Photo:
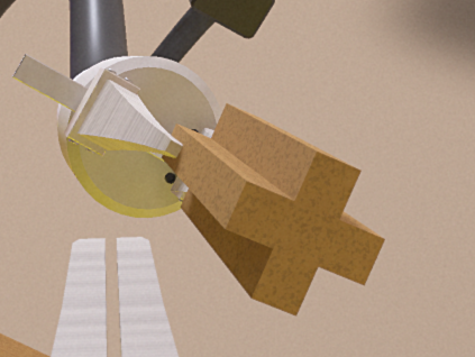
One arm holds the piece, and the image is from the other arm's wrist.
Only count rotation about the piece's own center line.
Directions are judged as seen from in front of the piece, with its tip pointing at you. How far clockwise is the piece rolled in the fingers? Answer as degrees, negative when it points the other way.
-6
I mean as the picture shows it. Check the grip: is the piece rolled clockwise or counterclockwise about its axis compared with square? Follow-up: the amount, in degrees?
6° counterclockwise
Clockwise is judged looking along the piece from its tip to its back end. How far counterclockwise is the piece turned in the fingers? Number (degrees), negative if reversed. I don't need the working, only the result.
6
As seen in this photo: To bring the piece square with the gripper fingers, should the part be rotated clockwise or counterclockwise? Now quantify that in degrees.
6° clockwise
